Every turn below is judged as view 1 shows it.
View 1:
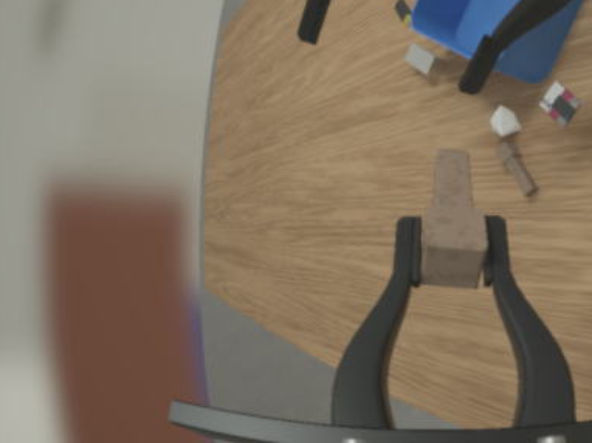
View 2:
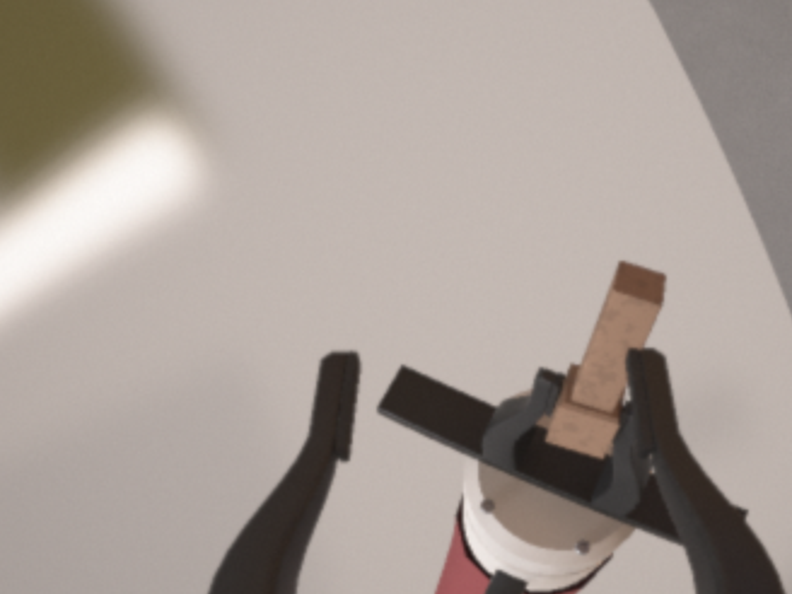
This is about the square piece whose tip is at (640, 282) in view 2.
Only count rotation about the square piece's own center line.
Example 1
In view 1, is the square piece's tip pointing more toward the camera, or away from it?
Away

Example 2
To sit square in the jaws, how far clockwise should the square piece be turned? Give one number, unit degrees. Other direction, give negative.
-8

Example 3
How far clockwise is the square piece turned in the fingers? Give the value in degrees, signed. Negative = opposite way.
8
